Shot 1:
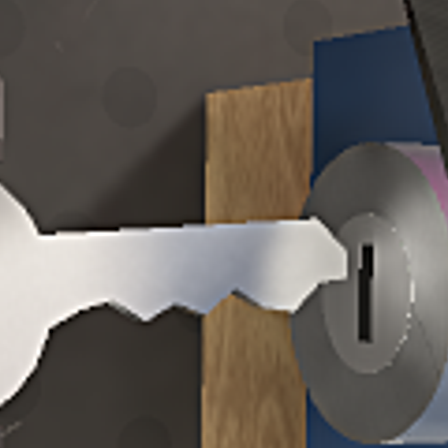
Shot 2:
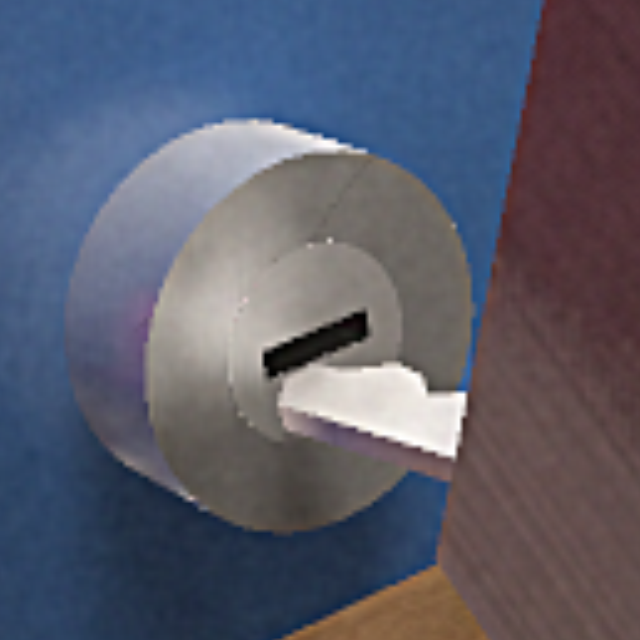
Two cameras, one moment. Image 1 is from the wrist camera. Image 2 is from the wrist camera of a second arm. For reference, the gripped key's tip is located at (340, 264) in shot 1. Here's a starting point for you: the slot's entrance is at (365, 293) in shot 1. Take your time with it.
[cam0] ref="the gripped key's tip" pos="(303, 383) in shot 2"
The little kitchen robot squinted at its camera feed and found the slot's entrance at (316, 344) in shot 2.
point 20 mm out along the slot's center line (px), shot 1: (168, 293)
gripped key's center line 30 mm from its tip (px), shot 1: (44, 286)
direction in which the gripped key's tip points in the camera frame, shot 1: [0.87, -0.07, 0.48]
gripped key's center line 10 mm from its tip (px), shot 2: (395, 410)
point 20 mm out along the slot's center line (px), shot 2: (495, 423)
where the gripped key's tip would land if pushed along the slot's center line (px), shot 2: (288, 376)
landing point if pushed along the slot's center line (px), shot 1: (357, 264)
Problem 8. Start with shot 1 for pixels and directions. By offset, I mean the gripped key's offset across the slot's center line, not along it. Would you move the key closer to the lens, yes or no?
Yes
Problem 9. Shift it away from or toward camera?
Toward
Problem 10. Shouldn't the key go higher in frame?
No
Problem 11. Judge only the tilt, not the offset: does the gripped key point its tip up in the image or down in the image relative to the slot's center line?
up
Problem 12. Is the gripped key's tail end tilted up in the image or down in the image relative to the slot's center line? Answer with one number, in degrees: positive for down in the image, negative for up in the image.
3.9
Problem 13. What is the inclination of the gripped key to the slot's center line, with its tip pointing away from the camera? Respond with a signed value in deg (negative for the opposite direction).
3.5
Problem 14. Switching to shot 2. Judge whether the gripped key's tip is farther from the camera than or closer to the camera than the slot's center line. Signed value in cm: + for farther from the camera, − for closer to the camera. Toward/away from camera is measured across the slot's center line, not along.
-0.10
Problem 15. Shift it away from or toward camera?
Away
